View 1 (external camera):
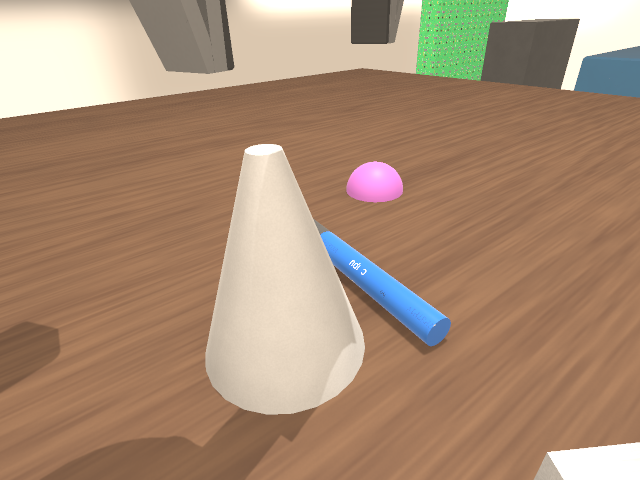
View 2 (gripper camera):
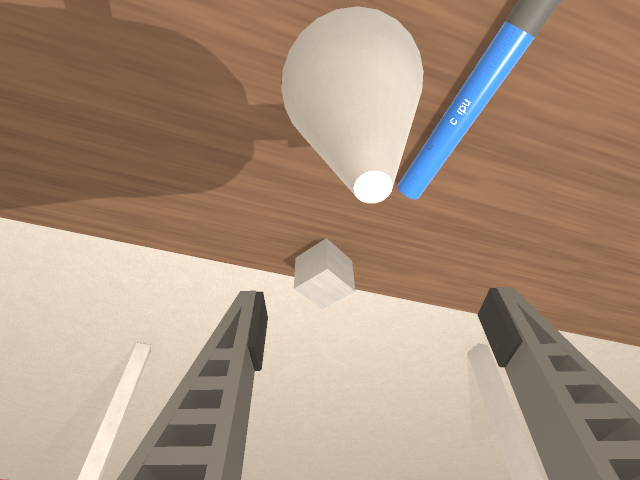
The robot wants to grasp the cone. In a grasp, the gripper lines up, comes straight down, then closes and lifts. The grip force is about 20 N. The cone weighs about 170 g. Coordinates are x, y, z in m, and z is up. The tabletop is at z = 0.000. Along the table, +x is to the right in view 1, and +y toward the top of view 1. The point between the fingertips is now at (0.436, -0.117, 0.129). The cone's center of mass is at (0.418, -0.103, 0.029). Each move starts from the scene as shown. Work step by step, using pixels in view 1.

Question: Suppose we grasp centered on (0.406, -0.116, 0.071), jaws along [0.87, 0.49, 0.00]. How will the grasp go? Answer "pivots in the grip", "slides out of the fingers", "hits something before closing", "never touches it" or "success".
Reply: Open fingertips: (133, 261) and (318, 209)
Their height above the table: 0.071 m
Way in: clear.
The fingers overlap it by 0.027 m from their tips.
Width at the pads: 0.029 m
Once gripped, the pads press on it about 20° from head-on.
Weight: about 170 g
Center of mass: (280, 297), 0.006 m horizontally from the middle of where it's gripped
The pads can hold that.
Answer: success

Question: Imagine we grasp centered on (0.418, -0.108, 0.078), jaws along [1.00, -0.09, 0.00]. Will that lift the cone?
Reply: Open fingertips: (178, 203) and (361, 205)
Their height above the table: 0.078 m
Way in: clear.
The fingers overlap it by 0.019 m from their tips.
Width at the pads: 0.025 m
Once gripped, the pads press on it about 20° from head-on.
Weight: about 170 g
Center of mass: (280, 297), 0.005 m horizontally from the middle of where it's gripped
The pads can hold that.
Answer: Yes

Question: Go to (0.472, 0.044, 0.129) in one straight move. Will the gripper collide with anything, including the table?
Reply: Path of the gripper's tip: (308, 53) to (370, 29)
Height above the table: 0.129 m to 0.129 m
Nothing is in the way.
Answer: No.

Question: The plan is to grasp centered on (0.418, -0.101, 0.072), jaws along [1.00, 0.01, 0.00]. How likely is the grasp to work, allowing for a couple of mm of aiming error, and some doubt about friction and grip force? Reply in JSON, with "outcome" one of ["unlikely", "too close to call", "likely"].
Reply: Open fingertips: (185, 213) and (360, 207)
Their height above the table: 0.072 m
Way in: clear.
The fingers overlap it by 0.025 m from their tips.
Width at the pads: 0.029 m
Once gripped, the pads press on it about 20° from head-on.
Weight: about 170 g
Center of mass: (280, 297), 0.002 m horizontally from the middle of where it's gripped
The pads can hold that.
Answer: {"outcome": "likely"}

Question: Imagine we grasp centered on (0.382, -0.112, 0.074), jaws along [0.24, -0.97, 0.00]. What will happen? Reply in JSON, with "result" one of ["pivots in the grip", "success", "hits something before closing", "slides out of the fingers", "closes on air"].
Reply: Open fingertips: (180, 187) and (163, 275)
Their height above the table: 0.074 m
Way in: clear.
Between the pads: nothing. They close 0.015 m to the side of it.
Answer: {"result": "closes on air"}

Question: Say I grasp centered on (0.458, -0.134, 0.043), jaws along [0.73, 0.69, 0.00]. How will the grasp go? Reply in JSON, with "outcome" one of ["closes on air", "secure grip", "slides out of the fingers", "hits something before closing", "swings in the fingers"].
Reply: Open fingertips: (306, 376) and (431, 278)
Their height above the table: 0.043 m
Way in: clear.
Between the pads: nothing. They close 0.018 m to the side of it.
Answer: {"outcome": "closes on air"}
